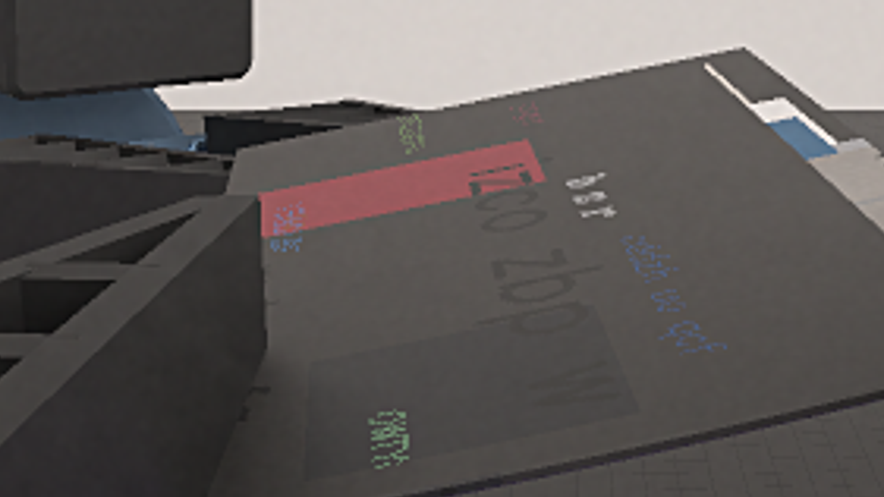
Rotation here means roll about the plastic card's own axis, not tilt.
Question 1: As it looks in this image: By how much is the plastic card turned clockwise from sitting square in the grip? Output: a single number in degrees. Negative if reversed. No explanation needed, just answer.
-10
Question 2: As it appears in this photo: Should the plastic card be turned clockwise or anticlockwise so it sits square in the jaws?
clockwise
